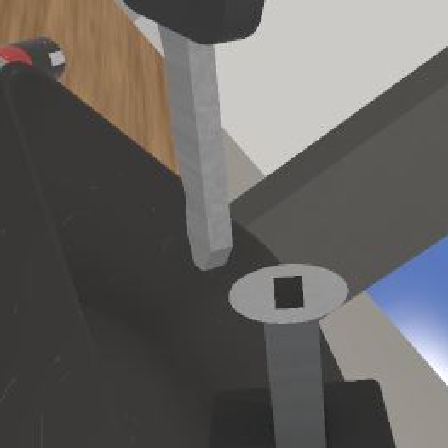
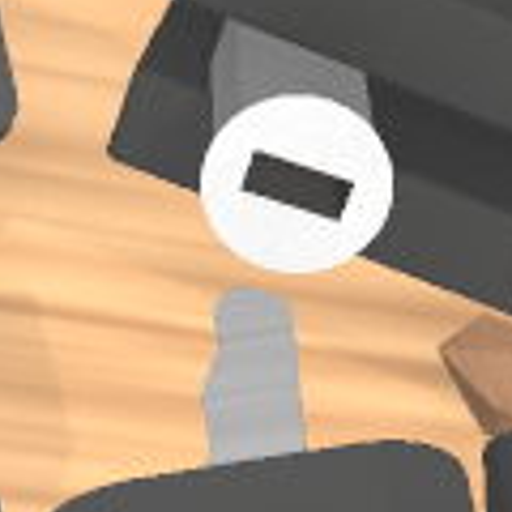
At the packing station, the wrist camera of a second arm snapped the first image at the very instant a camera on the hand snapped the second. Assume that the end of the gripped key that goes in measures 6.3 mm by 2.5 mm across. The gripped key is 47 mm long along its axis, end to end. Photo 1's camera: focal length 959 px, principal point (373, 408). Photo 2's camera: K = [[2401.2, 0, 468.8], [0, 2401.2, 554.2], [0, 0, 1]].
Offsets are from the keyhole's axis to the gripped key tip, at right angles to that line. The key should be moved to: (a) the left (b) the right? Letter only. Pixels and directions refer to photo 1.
b
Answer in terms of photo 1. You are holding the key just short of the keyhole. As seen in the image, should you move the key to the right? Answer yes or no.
Yes
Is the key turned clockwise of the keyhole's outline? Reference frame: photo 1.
No.
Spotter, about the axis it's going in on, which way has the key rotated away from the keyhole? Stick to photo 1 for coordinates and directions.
Counterclockwise
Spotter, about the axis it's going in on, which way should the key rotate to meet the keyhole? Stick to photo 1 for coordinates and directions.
Clockwise
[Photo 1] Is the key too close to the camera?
No.
